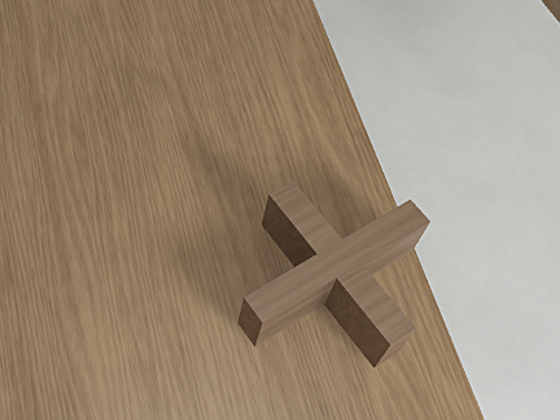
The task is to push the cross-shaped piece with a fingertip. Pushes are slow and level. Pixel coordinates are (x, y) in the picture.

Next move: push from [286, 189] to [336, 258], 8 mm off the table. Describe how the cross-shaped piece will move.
It slides along with almost no turn.
